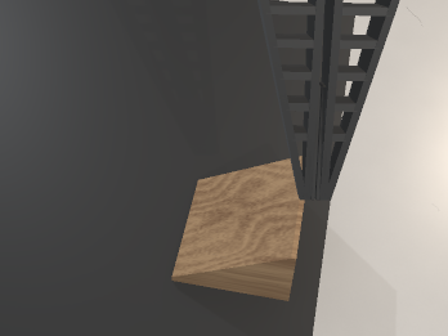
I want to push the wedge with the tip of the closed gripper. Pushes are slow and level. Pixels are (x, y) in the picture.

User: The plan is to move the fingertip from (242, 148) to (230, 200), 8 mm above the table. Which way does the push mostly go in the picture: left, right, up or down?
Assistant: down

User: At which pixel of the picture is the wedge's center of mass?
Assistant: (257, 226)

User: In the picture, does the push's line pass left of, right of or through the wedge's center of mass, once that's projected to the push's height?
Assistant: Left of it

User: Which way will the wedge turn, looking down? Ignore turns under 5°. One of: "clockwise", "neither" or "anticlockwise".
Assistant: anticlockwise
